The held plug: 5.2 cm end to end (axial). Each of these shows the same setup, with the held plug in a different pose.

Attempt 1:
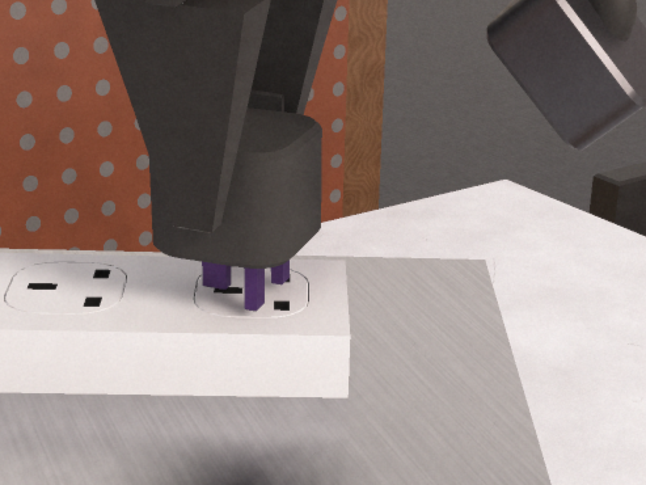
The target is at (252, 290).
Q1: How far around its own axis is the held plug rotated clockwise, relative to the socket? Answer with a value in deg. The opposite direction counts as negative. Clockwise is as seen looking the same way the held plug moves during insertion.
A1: 20
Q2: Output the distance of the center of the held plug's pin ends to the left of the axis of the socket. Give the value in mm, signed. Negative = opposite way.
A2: 4
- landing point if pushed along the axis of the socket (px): (239, 296)
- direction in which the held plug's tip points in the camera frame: [-0.04, 0.89, 0.45]
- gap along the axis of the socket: 2 mm

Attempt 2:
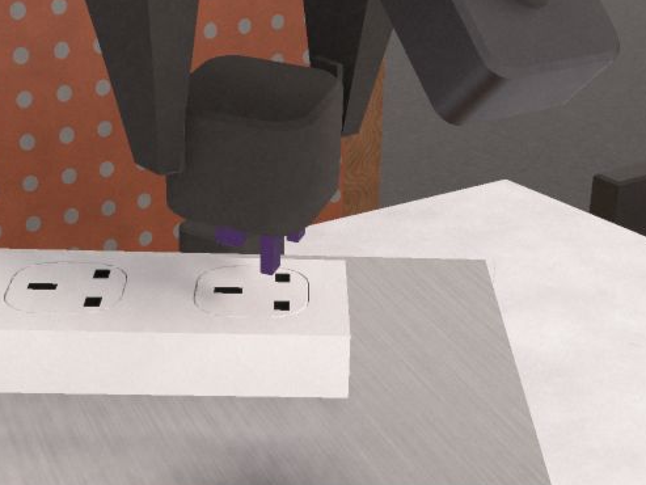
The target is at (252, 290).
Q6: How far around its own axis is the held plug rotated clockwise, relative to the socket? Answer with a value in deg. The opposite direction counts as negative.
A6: 20
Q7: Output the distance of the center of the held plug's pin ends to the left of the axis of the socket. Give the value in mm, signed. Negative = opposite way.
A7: -1
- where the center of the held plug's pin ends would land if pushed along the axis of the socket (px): (253, 302)
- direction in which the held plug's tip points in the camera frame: [-0.06, 0.83, 0.56]
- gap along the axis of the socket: 18 mm

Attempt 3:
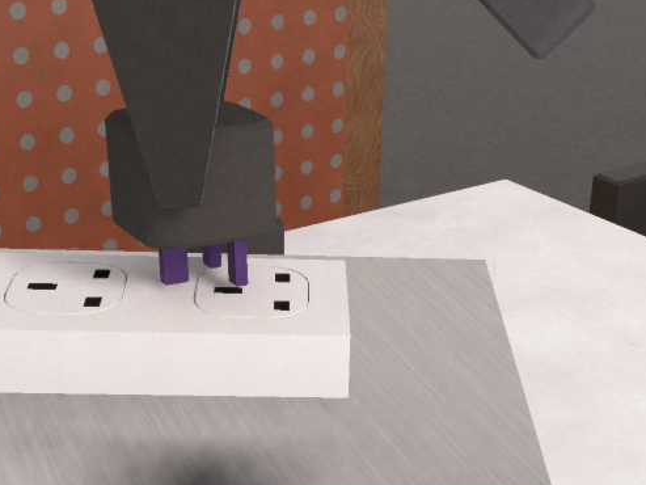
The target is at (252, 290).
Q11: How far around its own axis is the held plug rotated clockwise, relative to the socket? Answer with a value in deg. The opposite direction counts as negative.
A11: -25
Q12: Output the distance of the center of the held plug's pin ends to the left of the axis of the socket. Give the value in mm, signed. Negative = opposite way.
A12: 17
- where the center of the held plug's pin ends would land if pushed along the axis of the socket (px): (197, 283)
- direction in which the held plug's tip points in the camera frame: [0.00, 0.93, 0.37]
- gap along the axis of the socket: 2 mm

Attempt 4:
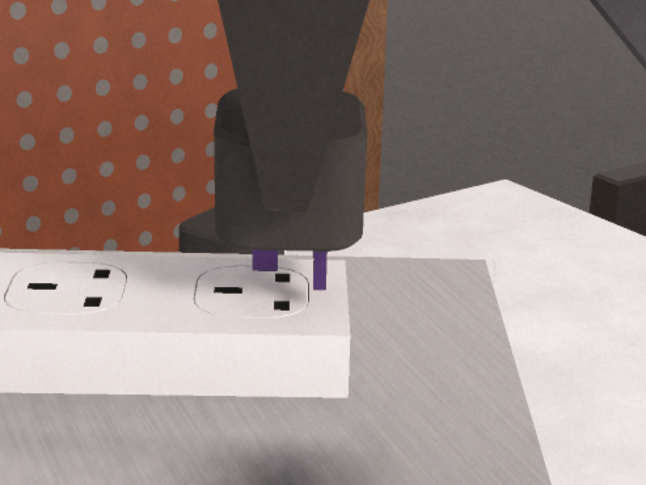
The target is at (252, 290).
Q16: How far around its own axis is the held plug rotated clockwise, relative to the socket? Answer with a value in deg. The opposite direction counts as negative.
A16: 0
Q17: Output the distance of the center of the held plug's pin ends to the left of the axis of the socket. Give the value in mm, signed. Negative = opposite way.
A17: -12
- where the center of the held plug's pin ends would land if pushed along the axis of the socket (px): (288, 291)
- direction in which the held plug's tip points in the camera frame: [-0.06, 0.85, 0.52]
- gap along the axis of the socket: 8 mm

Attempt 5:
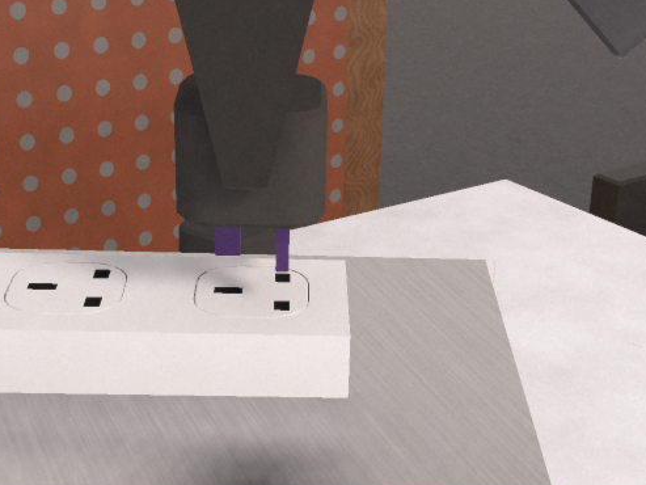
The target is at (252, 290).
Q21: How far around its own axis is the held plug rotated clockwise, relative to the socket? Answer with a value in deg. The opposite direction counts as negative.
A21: 0
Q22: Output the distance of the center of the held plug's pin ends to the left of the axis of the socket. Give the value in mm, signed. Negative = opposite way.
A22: 0
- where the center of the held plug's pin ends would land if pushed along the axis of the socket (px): (252, 290)
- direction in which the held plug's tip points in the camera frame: [-0.05, 0.89, 0.46]
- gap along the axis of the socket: 12 mm

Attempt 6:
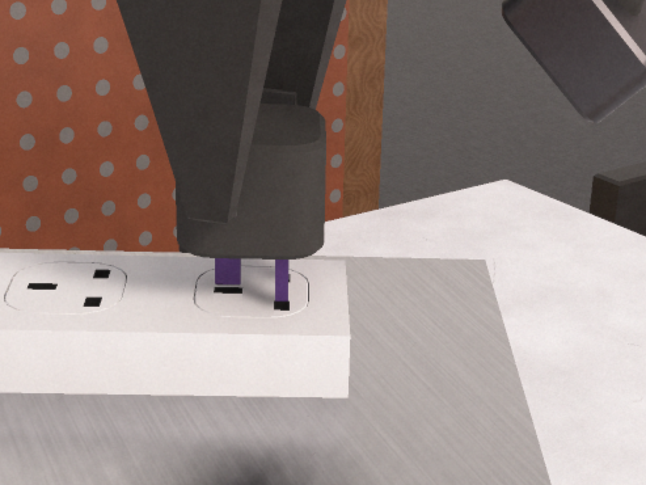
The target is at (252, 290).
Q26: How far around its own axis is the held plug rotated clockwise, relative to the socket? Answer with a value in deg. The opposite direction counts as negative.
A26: 0
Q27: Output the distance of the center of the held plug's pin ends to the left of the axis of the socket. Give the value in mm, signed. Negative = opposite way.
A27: 0
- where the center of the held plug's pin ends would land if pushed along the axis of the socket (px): (252, 290)
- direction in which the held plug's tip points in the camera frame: [-0.05, 0.89, 0.45]
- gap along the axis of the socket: 2 mm

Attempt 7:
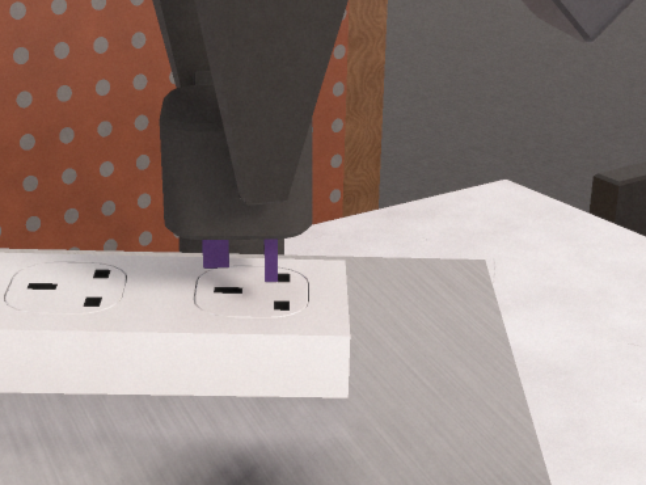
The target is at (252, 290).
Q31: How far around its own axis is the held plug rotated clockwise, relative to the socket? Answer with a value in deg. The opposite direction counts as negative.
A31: -2
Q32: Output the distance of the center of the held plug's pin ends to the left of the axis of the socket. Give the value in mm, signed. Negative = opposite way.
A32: 4
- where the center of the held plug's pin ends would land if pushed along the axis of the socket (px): (240, 290)
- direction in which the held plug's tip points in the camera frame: [-0.03, 0.89, 0.45]
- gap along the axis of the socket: 8 mm

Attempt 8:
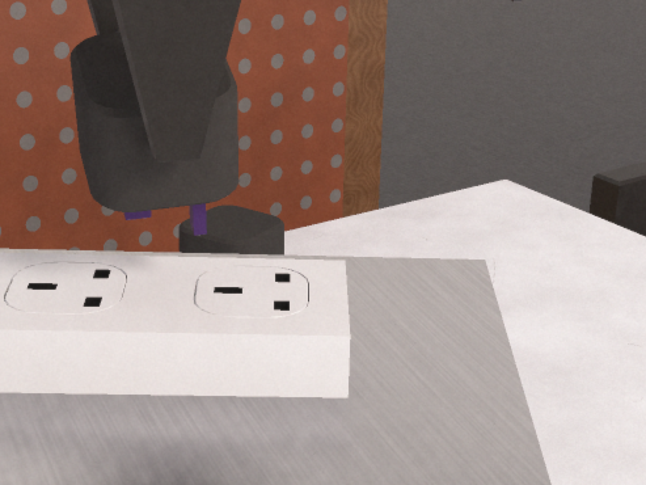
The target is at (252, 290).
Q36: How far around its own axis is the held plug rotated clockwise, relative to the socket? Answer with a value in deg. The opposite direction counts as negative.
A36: -15
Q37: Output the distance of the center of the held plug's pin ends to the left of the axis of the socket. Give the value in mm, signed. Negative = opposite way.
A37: 28
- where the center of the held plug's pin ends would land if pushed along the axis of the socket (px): (163, 277)
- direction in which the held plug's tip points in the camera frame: [-0.07, 0.73, 0.68]
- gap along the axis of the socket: 22 mm
